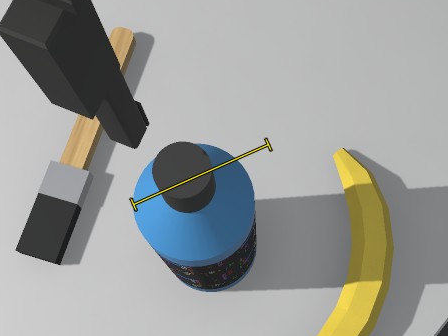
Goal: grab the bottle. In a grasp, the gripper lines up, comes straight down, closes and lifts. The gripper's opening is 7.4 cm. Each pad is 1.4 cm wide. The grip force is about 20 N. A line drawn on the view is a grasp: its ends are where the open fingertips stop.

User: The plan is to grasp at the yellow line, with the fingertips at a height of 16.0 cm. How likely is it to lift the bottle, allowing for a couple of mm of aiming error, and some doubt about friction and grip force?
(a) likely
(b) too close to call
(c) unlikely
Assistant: a
